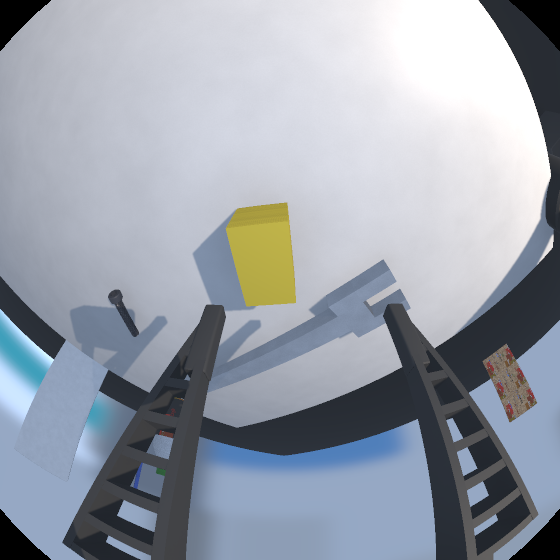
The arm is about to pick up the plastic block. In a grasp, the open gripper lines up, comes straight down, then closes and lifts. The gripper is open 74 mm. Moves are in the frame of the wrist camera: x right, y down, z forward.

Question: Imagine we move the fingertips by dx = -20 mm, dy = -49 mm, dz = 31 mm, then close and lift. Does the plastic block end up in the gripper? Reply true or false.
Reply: true

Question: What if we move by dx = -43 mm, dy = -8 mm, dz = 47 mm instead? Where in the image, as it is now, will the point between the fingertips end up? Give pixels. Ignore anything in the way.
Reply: [232, 289]

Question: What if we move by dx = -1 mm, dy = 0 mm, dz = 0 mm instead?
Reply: [305, 312]

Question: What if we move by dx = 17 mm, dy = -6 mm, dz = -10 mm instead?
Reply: [350, 300]

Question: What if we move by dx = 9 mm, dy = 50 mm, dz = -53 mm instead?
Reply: [350, 490]
